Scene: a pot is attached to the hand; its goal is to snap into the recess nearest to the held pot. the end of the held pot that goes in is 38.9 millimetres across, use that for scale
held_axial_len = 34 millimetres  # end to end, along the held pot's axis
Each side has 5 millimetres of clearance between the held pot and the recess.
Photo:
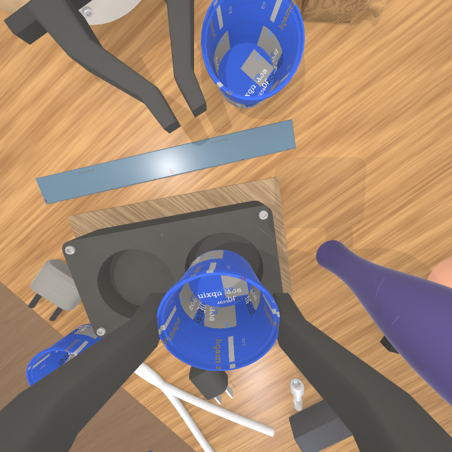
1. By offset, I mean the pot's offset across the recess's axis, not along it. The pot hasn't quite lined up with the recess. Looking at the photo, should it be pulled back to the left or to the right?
It should be pulled back to the right.

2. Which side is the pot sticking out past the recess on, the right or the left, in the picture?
left

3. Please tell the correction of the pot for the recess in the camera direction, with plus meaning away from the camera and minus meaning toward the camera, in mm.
-1.6 mm

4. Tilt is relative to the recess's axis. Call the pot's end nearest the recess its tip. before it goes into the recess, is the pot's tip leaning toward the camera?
yes

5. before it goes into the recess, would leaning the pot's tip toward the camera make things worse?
yes
